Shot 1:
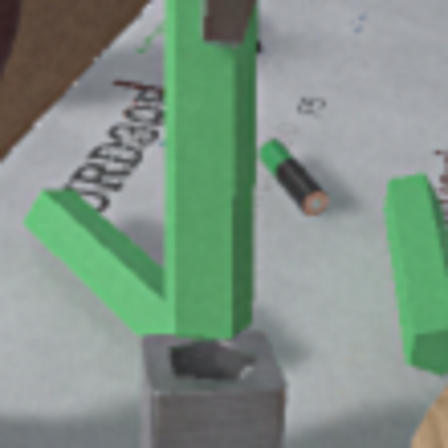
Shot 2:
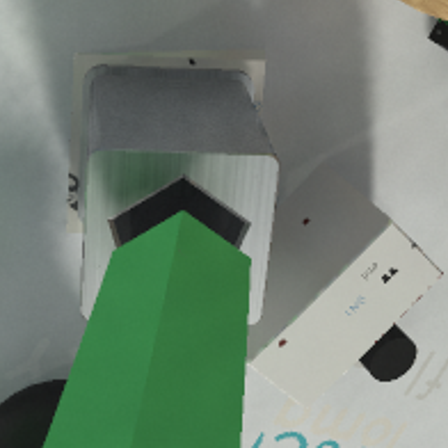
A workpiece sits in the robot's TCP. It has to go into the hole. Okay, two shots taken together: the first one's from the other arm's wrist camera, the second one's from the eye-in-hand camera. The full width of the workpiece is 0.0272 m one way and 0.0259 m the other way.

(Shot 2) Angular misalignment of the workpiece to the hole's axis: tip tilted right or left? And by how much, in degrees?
Right, 9 deg

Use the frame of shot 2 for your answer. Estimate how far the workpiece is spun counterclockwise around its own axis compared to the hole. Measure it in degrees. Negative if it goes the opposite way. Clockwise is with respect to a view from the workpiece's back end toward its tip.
3

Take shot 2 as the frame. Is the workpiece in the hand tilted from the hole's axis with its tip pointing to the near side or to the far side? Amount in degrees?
Far side, 2 deg

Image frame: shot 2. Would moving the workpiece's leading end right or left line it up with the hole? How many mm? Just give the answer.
0 mm

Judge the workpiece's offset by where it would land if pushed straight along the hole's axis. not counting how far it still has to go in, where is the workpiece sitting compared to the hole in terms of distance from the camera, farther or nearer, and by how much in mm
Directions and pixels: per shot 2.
farther, 1 mm

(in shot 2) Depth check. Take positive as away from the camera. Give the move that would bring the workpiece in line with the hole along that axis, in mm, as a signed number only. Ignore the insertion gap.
-1
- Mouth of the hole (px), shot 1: [211, 359]
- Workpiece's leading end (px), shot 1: [207, 329]
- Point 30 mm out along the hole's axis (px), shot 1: [213, 269]
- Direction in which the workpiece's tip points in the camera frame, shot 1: [-0.01, 0.97, 0.25]
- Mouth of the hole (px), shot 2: [178, 242]
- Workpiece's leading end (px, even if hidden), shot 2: [181, 272]
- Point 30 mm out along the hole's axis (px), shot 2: [189, 315]
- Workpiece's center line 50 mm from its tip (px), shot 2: [152, 416]
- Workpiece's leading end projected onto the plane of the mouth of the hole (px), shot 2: [178, 248]
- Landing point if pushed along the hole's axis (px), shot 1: [206, 360]

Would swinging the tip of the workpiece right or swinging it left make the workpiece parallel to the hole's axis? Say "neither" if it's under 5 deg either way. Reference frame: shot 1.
neither
